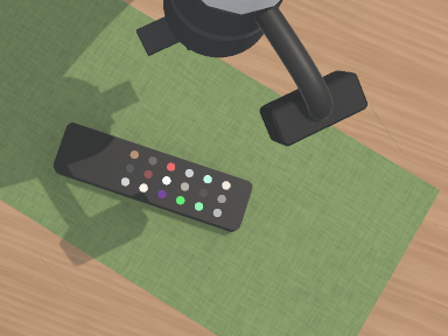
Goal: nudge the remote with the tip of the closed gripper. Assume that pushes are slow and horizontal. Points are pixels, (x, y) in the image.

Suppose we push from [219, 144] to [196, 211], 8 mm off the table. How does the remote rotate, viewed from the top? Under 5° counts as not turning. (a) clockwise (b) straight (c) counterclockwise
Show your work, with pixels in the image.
In the image, it goes mostly down.
The center of mass is at [152, 177].
The push's line passes right of the center of mass.
Pushing down, right of the center of mass, turns it clockwise.
Answer: a
